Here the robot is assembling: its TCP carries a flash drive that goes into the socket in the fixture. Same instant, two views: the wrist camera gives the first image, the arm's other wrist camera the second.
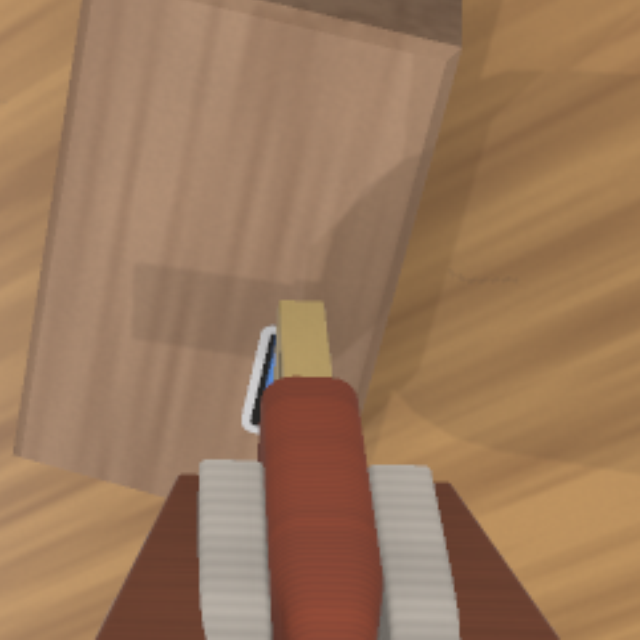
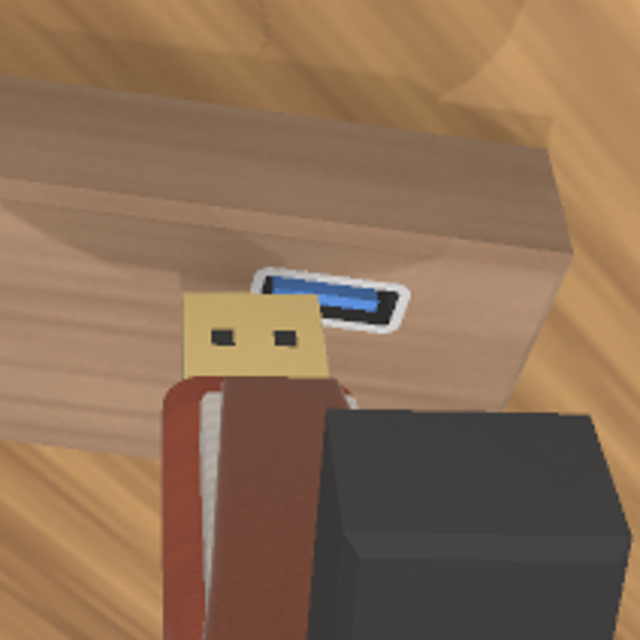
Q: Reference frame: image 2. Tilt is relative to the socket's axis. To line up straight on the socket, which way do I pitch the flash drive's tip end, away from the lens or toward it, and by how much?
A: Toward the lens, 9.9°
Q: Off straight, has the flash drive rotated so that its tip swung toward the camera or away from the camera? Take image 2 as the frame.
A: Away from the camera
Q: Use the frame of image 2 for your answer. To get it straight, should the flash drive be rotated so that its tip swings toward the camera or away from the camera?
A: Toward the camera
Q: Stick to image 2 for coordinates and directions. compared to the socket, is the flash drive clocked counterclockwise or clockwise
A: counterclockwise
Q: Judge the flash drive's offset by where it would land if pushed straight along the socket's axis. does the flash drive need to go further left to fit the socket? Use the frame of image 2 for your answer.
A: no
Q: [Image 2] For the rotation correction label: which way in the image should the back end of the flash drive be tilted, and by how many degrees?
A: Left, 2.4°
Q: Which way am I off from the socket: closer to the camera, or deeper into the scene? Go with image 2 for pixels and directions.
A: Closer to the camera.
